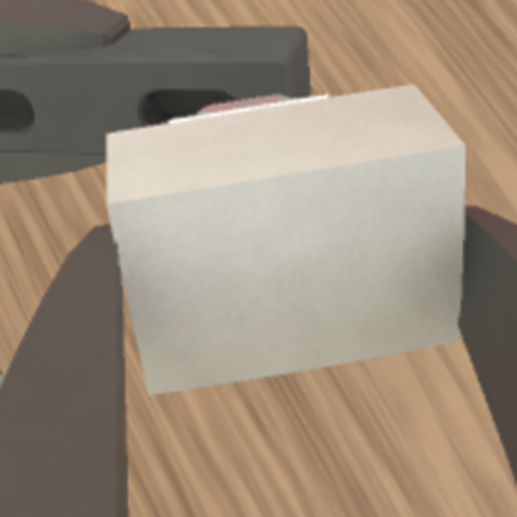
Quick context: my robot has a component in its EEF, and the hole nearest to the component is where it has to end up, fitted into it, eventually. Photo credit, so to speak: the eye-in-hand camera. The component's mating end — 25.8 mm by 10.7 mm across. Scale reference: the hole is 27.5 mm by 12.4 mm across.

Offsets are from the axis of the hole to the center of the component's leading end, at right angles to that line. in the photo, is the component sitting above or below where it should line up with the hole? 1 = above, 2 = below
1
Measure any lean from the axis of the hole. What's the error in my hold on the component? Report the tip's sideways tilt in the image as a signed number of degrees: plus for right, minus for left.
-21.2°
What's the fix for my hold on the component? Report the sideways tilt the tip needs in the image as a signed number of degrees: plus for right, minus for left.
21.2°
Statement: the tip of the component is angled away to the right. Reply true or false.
false
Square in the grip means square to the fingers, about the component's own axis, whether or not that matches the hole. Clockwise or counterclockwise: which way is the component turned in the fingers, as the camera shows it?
counterclockwise
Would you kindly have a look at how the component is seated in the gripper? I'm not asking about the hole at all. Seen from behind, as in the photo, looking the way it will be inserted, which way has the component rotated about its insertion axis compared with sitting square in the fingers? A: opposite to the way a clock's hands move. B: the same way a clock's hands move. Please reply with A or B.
A
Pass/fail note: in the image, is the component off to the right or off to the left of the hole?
Off to the right
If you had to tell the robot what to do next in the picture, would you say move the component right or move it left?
I'd say move it left.
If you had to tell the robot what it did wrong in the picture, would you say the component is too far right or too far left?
I'd say it's too far right.
